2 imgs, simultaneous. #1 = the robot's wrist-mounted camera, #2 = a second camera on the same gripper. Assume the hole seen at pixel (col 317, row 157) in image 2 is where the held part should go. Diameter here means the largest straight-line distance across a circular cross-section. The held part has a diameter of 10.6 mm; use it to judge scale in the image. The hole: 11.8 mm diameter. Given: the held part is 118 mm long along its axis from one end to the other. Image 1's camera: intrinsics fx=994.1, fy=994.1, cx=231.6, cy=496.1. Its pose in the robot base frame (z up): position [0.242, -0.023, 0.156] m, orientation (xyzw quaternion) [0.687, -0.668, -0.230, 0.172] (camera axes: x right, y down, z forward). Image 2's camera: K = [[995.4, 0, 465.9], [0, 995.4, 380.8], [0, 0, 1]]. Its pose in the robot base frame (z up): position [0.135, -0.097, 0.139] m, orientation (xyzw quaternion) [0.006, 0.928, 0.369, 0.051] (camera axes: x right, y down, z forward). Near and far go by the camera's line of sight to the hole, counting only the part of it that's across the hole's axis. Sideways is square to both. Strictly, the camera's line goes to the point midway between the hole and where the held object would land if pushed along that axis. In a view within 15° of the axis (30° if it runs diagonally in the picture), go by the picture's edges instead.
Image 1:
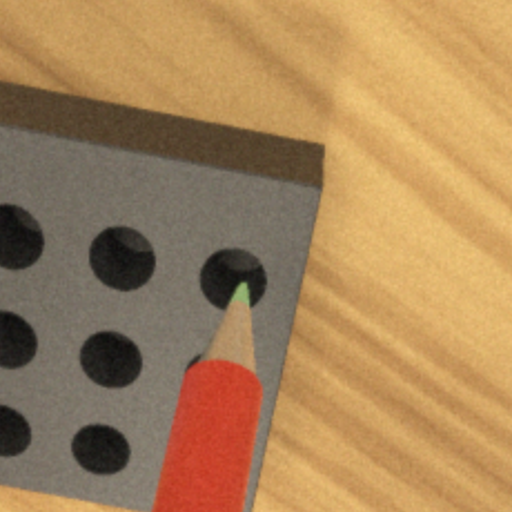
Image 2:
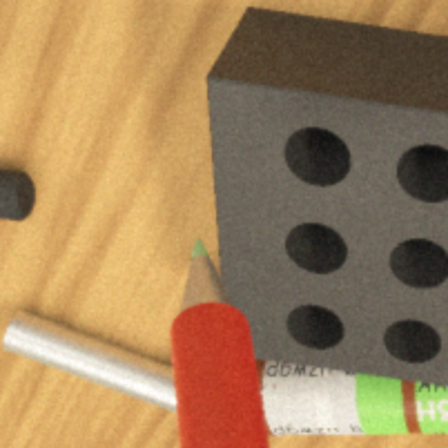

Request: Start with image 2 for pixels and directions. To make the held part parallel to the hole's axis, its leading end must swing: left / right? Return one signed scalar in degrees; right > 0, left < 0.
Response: +19

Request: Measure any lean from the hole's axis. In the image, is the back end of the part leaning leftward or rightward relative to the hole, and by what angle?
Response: Rightward, 19°
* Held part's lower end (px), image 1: (243, 285)
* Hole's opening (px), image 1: (233, 280)
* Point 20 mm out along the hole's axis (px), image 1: (222, 326)
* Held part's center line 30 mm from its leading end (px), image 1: (210, 446)
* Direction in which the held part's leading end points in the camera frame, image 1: [0.14, -0.79, 0.59]
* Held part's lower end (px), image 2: (198, 242)
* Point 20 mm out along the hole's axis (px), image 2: (292, 223)
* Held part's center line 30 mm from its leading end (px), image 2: (216, 383)
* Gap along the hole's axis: 31.1 mm
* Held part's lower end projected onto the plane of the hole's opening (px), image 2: (250, 136)
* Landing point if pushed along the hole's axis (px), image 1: (257, 217)

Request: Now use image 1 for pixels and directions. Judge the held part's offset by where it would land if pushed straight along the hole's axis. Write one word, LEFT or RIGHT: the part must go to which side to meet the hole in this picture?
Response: LEFT

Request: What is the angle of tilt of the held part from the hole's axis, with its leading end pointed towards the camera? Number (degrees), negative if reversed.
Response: +20
